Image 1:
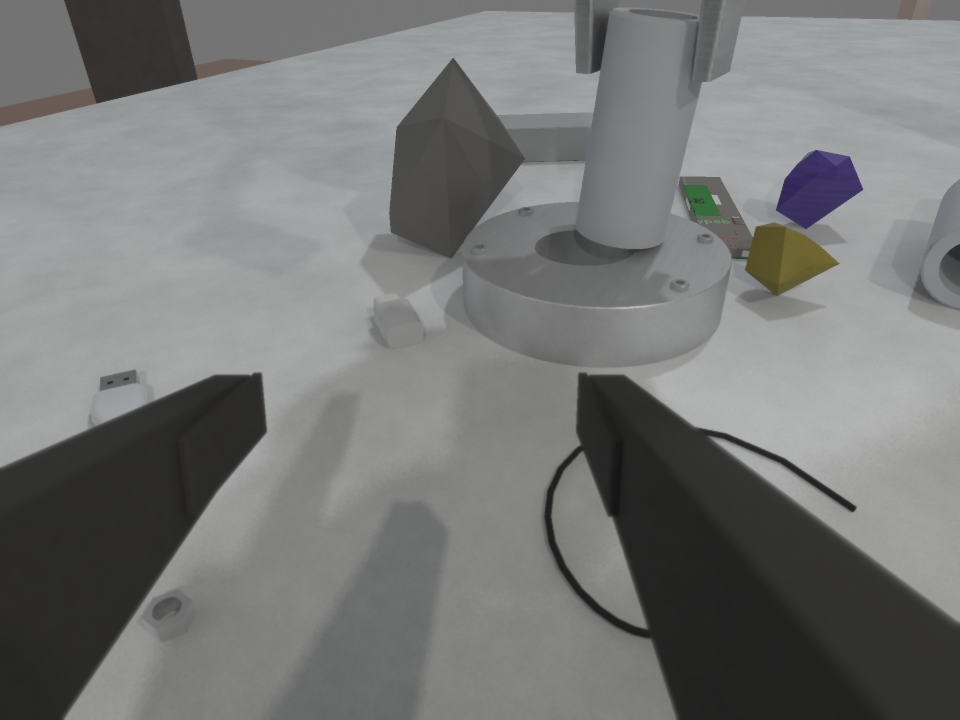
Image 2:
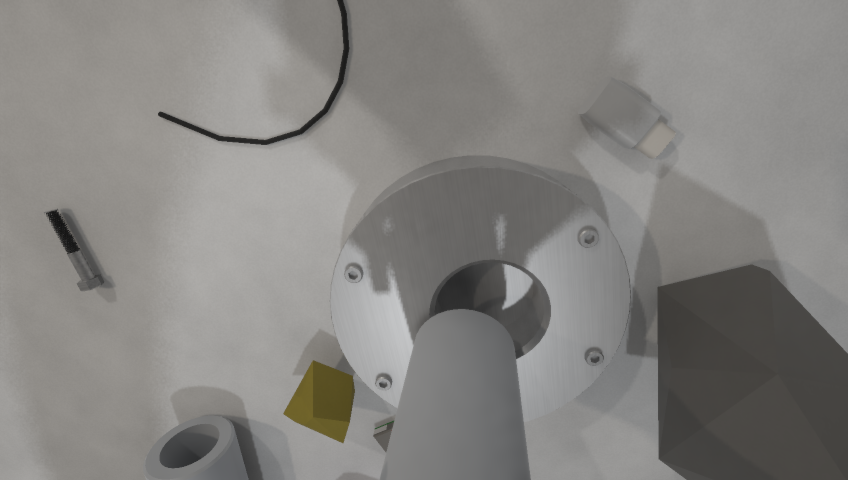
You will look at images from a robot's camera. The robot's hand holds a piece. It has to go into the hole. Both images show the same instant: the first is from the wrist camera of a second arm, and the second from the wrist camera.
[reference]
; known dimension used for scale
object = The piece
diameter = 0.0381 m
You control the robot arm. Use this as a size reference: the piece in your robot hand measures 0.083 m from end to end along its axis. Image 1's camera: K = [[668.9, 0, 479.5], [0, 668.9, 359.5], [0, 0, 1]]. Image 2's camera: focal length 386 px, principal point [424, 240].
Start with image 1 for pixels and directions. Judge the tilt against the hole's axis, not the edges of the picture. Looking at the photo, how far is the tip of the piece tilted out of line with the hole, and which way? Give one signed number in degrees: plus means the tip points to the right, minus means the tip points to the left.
-5°
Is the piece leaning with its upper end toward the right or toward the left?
Its upper end is leaning toward the right.
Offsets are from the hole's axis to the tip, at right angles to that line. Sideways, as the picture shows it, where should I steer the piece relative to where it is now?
Further left
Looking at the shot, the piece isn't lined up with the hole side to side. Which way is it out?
Right
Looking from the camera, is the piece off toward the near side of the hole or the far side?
Far side
